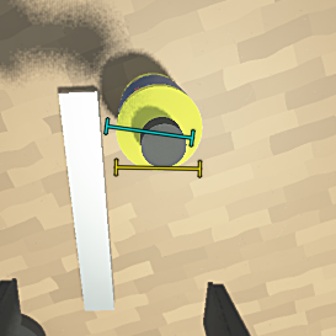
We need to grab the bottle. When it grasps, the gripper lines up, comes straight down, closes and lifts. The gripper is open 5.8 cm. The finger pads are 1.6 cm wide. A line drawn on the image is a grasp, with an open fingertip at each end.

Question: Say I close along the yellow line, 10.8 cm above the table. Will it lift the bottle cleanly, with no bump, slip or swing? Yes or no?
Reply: No
